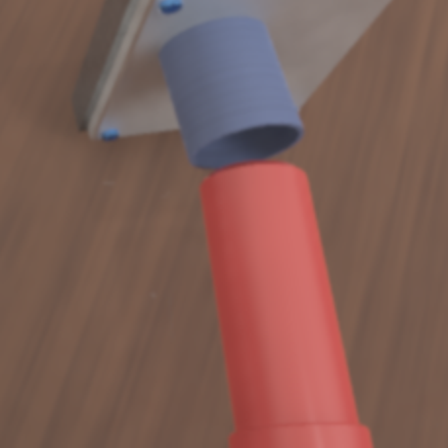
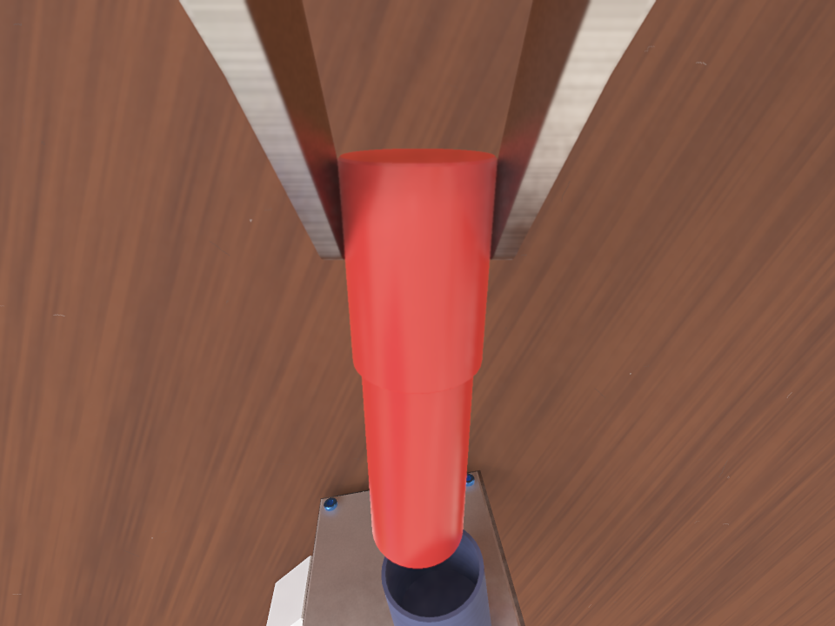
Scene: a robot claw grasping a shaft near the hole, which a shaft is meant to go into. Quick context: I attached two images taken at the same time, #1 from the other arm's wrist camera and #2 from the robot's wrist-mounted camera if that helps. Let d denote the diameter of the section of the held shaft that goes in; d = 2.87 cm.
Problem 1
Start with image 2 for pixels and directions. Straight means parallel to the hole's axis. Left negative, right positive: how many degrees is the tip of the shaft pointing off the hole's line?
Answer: -8°
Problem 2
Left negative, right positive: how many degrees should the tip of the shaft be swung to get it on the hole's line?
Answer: 8°
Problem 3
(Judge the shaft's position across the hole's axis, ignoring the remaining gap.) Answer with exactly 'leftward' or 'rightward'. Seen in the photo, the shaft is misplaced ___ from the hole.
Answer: leftward
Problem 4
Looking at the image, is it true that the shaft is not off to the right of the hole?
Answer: Yes
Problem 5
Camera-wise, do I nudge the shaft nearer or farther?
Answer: nearer
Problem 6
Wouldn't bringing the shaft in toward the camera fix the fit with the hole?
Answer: Yes
